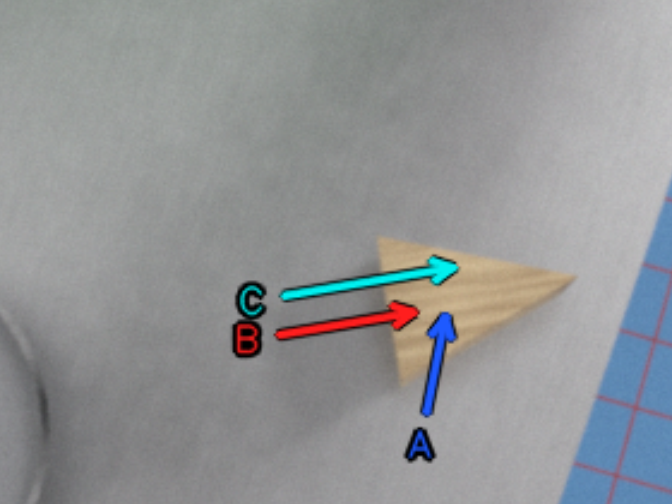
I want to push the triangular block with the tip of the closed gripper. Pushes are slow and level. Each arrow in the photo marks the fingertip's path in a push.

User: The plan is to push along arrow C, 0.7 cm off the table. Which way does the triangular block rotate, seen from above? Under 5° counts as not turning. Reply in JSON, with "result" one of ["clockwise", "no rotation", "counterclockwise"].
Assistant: {"result": "clockwise"}

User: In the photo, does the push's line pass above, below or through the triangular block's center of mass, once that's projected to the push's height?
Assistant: Above it
